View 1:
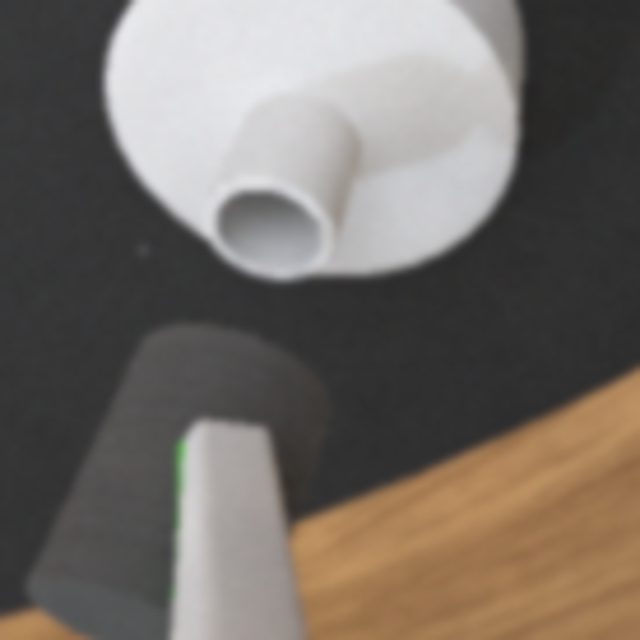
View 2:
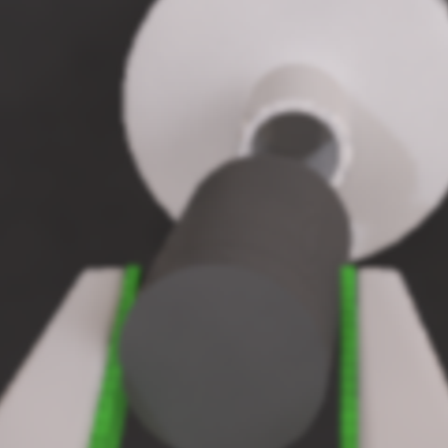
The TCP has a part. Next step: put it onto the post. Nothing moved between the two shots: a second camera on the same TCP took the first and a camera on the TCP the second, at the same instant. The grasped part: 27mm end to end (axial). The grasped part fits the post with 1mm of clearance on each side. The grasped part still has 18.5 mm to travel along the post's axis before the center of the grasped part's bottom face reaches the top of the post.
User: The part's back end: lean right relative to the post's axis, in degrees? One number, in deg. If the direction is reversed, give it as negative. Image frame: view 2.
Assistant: -5.7
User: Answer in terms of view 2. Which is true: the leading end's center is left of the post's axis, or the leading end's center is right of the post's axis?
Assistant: Left
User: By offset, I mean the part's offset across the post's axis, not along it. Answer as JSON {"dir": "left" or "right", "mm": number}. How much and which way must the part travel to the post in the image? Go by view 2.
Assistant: {"dir": "right", "mm": 2}
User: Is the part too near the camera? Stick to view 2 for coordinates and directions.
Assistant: No
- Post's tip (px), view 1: [268, 231]
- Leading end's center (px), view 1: [233, 383]
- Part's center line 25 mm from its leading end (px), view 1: [142, 612]
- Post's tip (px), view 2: [294, 154]
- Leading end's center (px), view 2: [267, 234]
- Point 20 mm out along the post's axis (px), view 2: [287, 223]
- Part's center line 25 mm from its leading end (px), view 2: [225, 353]
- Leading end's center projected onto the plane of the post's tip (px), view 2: [275, 169]
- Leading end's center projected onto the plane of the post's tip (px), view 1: [279, 252]
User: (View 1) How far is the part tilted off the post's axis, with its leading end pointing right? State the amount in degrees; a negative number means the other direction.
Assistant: 1.1
